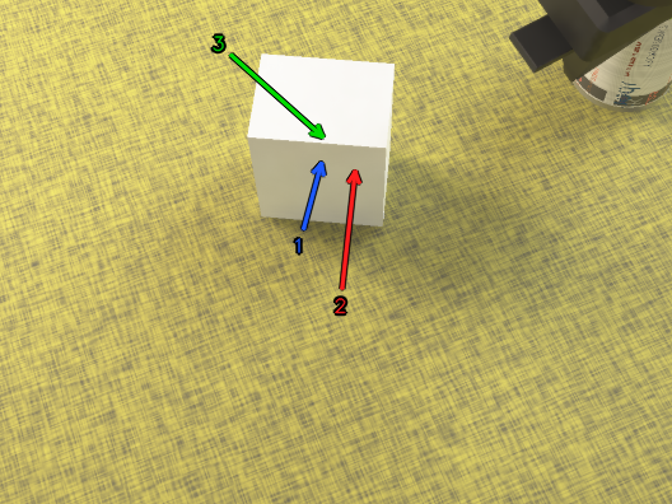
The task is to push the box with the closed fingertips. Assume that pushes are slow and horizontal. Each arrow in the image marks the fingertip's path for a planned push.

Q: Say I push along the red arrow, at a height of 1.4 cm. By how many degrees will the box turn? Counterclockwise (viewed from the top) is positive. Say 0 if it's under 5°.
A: 38
